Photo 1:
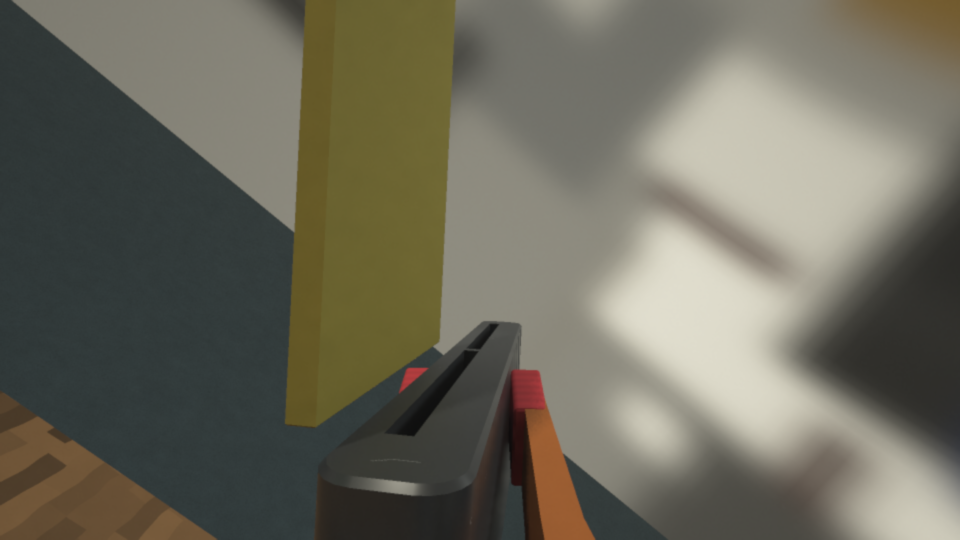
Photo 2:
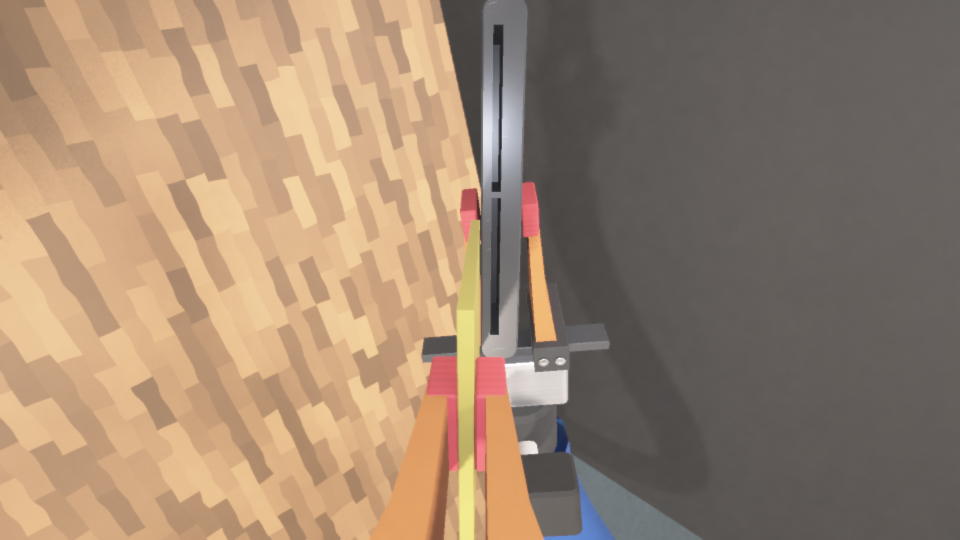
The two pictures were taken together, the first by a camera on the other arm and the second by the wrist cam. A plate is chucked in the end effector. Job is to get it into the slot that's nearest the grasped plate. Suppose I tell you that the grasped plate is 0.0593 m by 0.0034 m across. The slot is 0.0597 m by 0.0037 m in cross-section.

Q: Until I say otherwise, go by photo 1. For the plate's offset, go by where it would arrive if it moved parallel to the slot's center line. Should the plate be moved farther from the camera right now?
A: Yes
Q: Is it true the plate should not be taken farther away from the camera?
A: No
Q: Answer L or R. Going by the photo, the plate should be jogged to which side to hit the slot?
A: R
